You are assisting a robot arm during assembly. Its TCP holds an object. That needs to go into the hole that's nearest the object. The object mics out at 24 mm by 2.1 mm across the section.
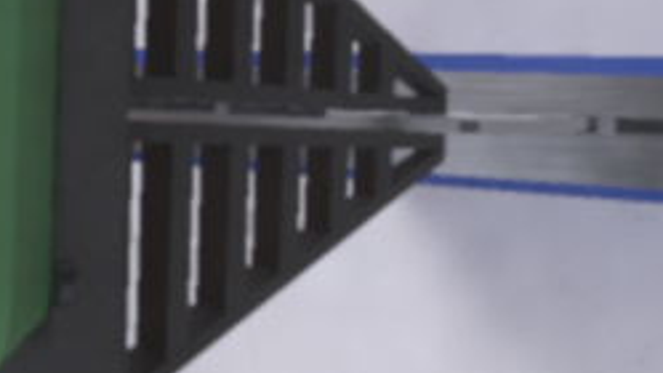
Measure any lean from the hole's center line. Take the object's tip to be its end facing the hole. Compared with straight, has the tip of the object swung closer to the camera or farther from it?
farther
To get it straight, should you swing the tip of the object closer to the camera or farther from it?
closer
